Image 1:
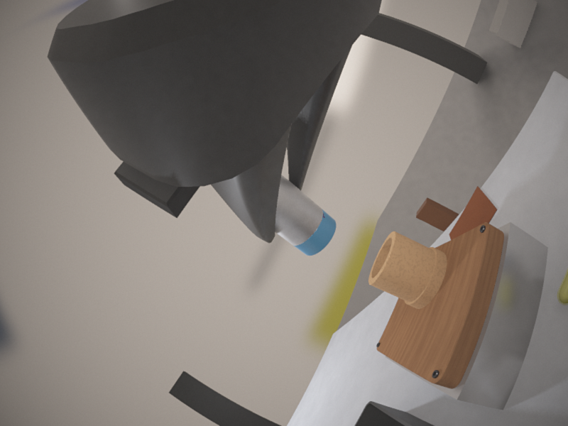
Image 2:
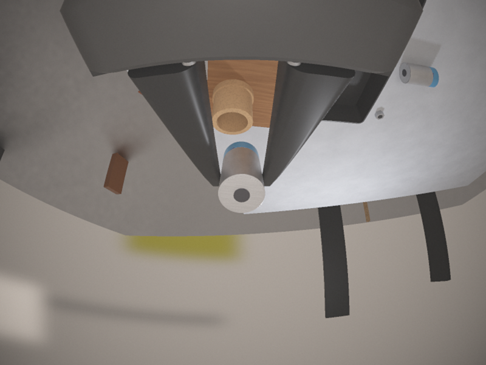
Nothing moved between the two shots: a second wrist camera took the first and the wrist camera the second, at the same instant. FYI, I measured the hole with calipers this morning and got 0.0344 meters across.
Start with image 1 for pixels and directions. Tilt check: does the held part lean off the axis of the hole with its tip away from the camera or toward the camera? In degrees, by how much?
Away, 32°

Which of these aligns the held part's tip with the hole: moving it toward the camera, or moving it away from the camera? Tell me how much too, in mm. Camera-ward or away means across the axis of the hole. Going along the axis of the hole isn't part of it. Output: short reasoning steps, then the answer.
Image 1: tip at (319,236), hole at (381,257)
Image 2: tip at (241,157), hole at (232,122)
Let g be the gap along the axis, d the offset away from image 1's camera, and s the offset downward in image 1
s ≈ 5.5 mm
In image 1 it looks 47.1 mm out along the axis: 0.98 g + 0.2 d = 47.1
In image 2 it looks 32.4 mm out along the axis: 0.76 g + 0.61 d + 0.22 s = 32.4
Solving: g = 50.5 mm, d = -11.7 mm
Answer: Away, 11.7 mm

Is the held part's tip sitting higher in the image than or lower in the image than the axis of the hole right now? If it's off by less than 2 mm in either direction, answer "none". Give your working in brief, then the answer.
Tip at (319,236), hole at (381,257)
Gap along the axis ≈ 50.7 mm
Pushed straight in, it lands at (381,265)
Its miss has a component of 7.3 px down in the image
Scale that way ≈ 1.34 px/mm
Offset = 7.3 / 1.34 = 5.4 mm
Answer: Lower

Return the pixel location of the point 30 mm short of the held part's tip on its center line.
(289,212)

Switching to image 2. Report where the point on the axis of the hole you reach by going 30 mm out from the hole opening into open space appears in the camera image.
(231,145)

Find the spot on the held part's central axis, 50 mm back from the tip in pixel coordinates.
(241,186)

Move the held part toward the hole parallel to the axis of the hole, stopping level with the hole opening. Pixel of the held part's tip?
(241,116)

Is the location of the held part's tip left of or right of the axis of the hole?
Right

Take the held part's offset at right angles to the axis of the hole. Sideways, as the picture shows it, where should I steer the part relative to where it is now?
Further left
